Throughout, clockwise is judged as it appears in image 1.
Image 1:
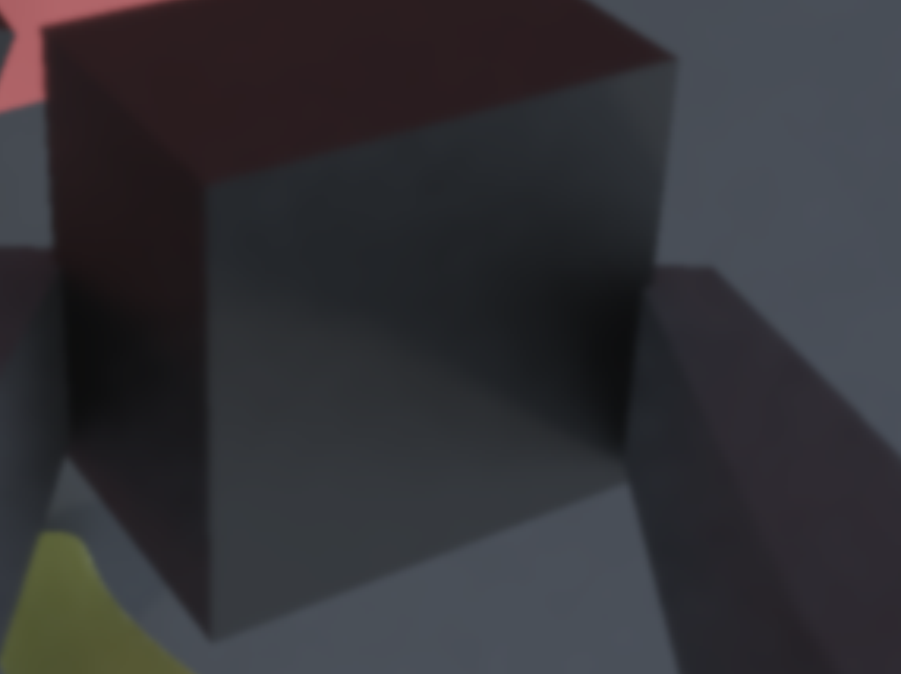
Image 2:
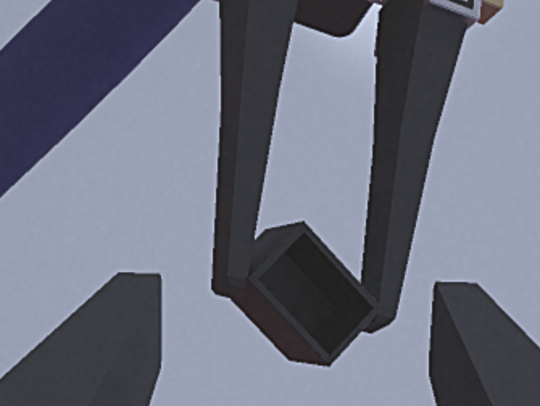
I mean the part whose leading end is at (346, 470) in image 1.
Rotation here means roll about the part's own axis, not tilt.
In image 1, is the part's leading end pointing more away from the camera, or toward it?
away
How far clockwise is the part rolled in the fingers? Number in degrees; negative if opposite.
-32
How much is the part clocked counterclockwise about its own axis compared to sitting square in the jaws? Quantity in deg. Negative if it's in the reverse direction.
32
